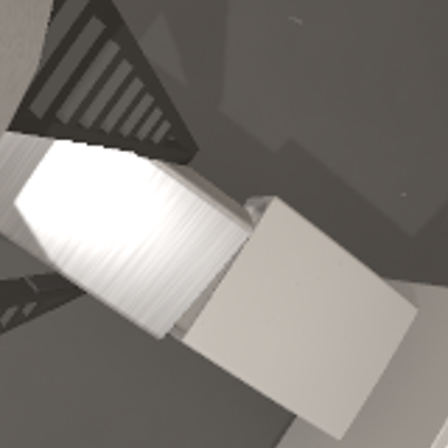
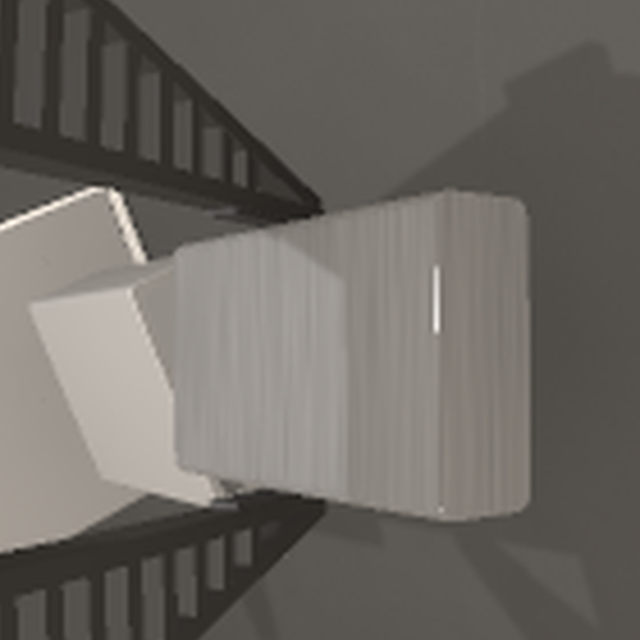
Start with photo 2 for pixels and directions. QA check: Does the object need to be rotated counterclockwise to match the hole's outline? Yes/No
Yes

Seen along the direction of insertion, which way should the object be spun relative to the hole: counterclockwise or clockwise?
It should be spun counterclockwise.

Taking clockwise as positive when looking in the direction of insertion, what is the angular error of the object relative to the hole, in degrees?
24°

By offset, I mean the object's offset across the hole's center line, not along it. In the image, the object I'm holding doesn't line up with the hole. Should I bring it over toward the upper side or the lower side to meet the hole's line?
lower

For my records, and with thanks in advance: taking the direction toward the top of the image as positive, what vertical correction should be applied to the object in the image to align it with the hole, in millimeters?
-4.5 mm

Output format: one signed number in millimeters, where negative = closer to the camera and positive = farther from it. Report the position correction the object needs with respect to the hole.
3.1
